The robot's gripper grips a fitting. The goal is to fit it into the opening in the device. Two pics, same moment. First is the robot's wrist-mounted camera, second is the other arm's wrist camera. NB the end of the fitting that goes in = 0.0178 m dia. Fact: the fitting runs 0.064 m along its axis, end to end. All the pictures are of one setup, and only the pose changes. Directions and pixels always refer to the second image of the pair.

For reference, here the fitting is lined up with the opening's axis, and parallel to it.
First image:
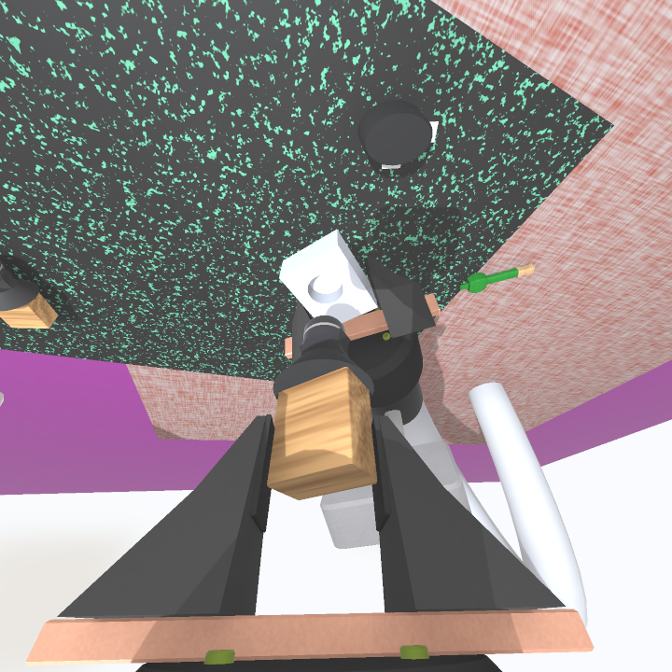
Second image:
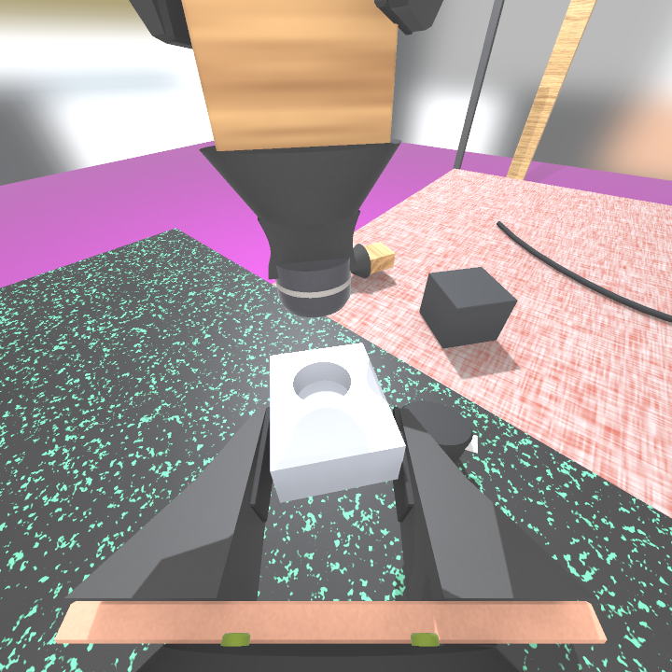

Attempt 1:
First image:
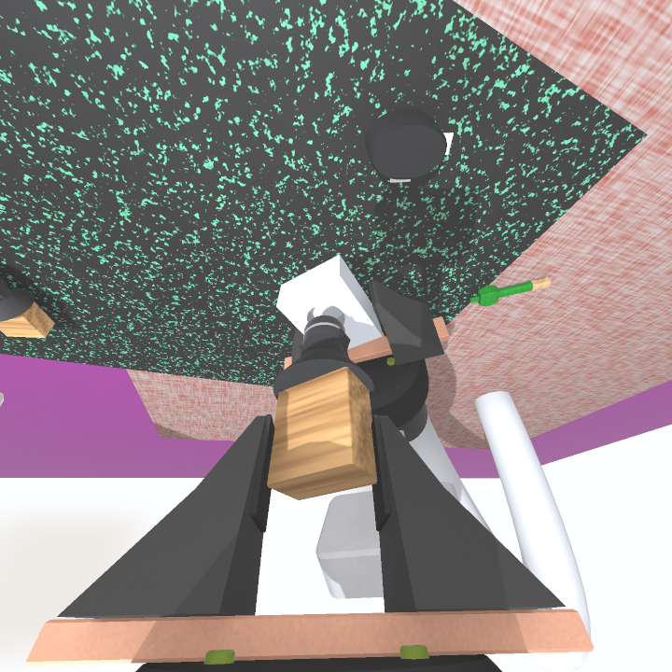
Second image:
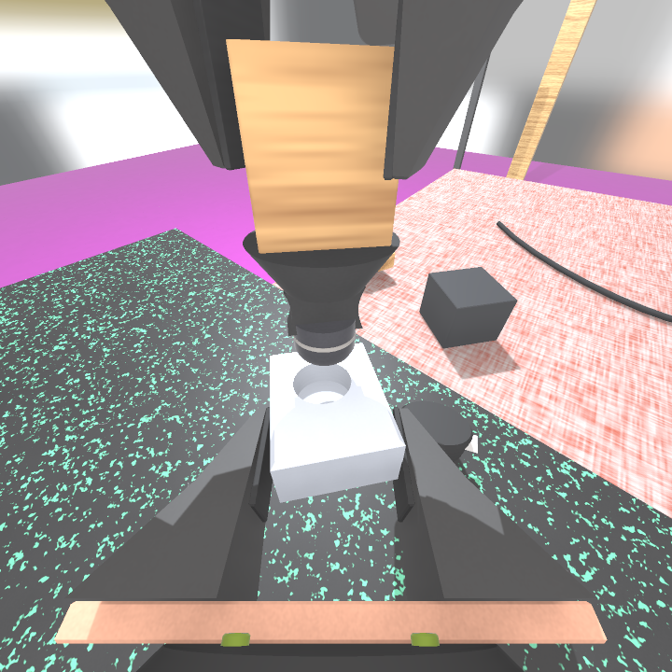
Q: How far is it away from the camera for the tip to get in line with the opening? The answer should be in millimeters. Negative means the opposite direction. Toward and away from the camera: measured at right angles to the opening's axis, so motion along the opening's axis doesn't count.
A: -3.4
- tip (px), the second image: [324, 348]
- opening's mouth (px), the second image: [322, 381]
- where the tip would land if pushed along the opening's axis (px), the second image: [326, 373]
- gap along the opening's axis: 10.2 mm

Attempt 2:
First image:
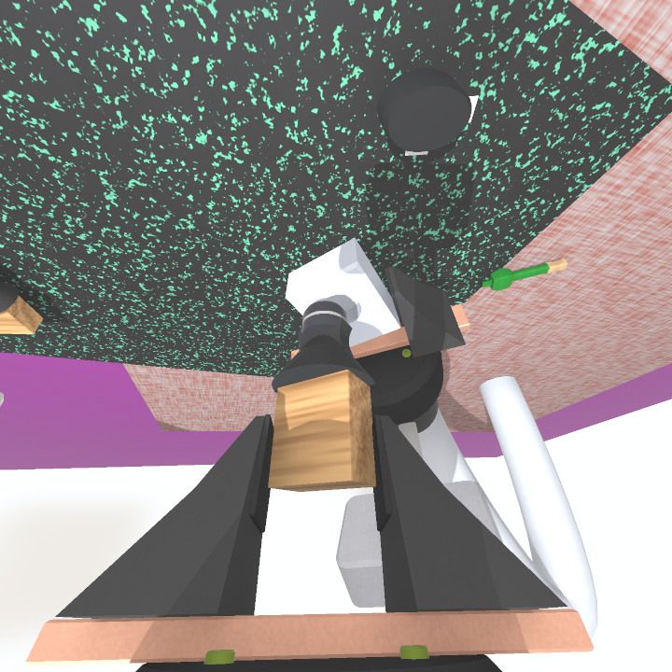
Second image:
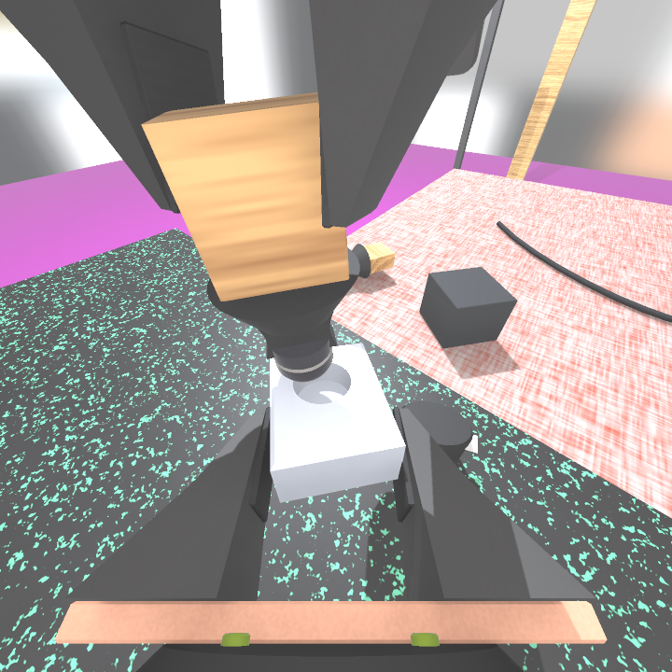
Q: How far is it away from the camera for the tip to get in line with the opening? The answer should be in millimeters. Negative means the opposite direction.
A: -5.2
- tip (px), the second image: [305, 362]
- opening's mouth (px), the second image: [322, 381]
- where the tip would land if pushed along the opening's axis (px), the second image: [306, 371]
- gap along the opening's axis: 4.0 mm

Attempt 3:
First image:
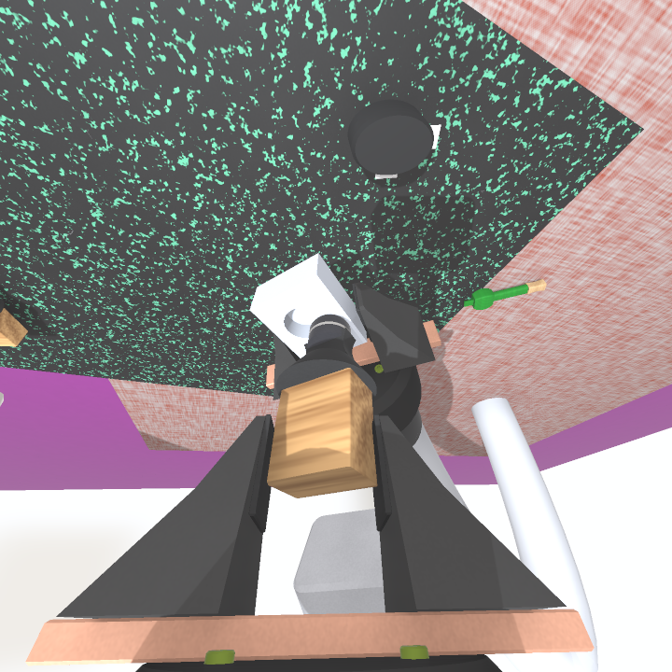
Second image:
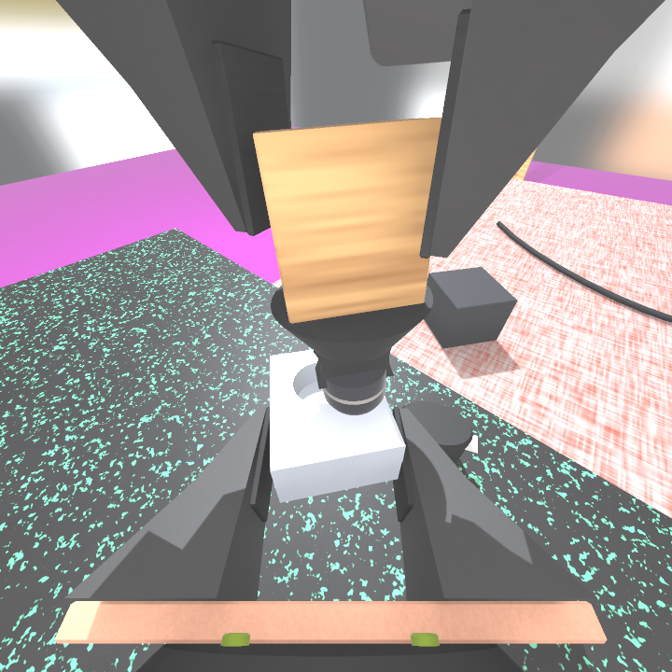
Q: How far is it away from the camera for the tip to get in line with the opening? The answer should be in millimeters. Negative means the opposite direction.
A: 6.0
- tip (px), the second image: [354, 393]
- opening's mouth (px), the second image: [322, 381]
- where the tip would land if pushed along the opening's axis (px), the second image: [354, 394]
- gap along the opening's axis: 0.4 mm
